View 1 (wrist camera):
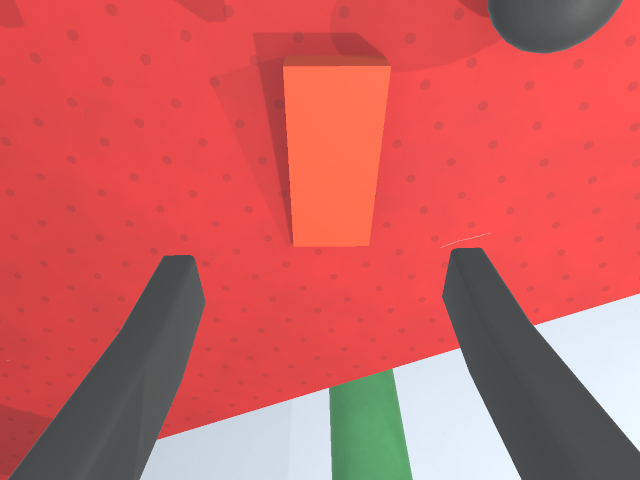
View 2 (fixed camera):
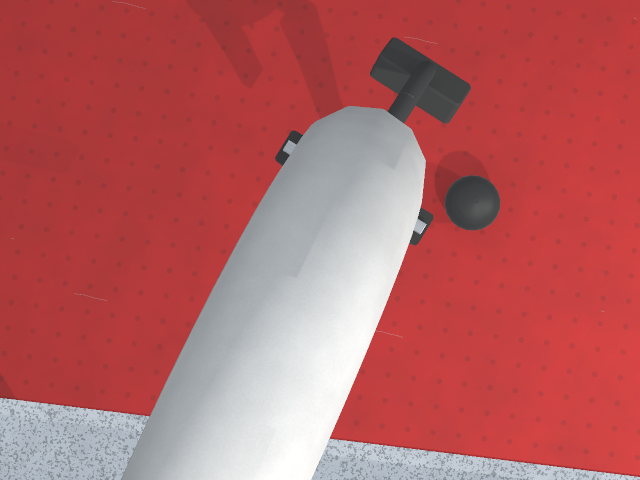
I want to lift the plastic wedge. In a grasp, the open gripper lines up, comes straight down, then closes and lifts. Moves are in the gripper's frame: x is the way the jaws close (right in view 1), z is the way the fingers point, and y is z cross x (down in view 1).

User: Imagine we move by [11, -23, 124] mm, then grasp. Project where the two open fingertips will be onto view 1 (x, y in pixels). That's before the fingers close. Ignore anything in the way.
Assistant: [267, 86] and [412, 82]

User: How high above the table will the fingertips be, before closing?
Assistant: 4 mm

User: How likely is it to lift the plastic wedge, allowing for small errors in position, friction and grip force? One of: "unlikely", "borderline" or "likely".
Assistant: likely
